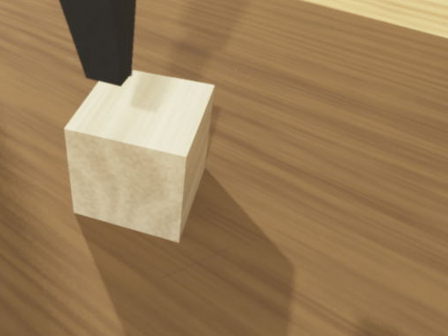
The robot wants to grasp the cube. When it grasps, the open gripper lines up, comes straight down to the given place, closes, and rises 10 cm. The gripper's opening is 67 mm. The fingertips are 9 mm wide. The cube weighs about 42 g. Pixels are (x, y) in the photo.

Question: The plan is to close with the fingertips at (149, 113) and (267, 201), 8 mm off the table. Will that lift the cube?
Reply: No.
